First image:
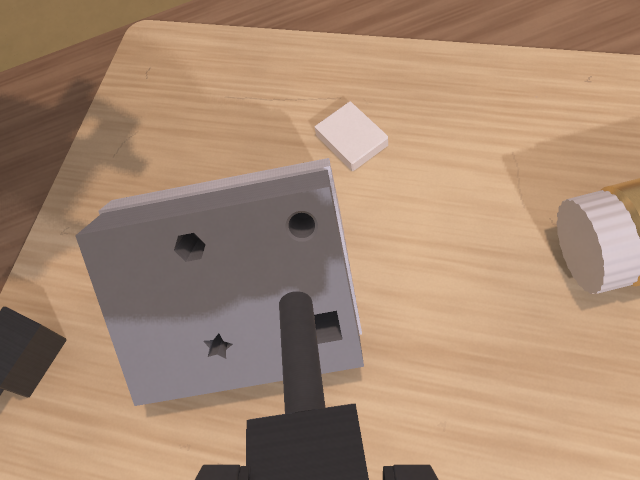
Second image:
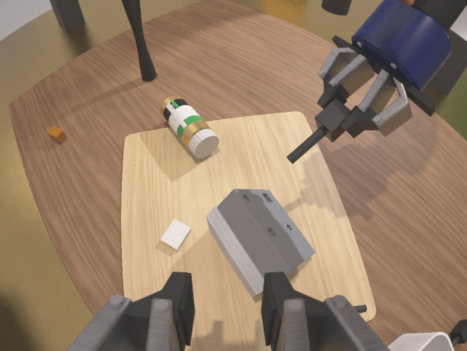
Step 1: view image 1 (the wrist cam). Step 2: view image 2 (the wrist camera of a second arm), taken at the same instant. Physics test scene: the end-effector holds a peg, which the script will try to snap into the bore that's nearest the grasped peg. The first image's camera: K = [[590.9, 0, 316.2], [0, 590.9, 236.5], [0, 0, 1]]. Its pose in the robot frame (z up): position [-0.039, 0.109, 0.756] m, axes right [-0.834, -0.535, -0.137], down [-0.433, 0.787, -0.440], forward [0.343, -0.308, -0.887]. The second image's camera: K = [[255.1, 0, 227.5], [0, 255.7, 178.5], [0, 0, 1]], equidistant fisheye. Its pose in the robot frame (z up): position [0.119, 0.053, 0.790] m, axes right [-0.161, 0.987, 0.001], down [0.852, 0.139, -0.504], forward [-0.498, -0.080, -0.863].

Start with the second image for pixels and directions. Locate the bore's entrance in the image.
(247, 198)

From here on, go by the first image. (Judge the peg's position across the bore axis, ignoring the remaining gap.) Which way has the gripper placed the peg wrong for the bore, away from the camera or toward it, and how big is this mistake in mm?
Away from the camera, 3.7 mm.

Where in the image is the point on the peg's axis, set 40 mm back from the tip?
(309, 461)

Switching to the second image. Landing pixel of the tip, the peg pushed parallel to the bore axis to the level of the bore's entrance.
(250, 199)

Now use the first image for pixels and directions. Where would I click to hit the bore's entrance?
(301, 226)

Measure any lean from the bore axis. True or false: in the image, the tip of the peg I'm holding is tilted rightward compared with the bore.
False

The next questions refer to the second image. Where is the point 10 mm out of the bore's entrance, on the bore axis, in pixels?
(255, 190)

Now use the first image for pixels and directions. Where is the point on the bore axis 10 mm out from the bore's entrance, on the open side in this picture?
(300, 237)

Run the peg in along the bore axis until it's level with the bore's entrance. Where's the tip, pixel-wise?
(300, 238)

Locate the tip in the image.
(295, 304)

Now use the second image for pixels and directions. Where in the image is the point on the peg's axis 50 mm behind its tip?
(335, 119)

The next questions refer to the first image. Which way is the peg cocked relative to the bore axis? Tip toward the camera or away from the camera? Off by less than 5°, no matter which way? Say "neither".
Toward

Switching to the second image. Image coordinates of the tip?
(289, 160)

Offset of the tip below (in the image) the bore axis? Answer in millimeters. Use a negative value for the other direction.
2.3

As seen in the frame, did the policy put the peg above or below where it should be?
Below
